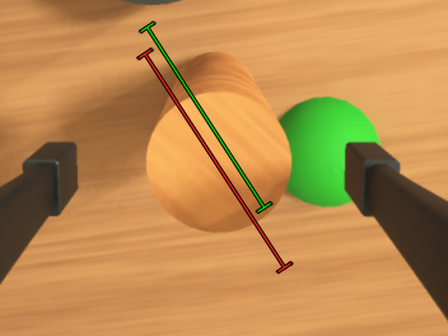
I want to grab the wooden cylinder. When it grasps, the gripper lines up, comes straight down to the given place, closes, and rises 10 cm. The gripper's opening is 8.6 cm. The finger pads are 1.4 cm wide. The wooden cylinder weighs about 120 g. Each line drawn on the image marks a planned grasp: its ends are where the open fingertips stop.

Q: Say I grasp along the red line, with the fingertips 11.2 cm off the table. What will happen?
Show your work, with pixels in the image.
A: Open fingertips: [145, 53] and [284, 267]
Way in: clear.
The fingers overlap it by 0.7 cm from their tips.
Width at the pads: 4.4 cm
Once gripped, the pads press on it head-on.
Weight: about 120 g
Center of mass: [216, 116], 0.2 cm horizontally from the middle of where it's gripped
The pads can hold that.
Answer: It's held firmly, and lifts cleanly.
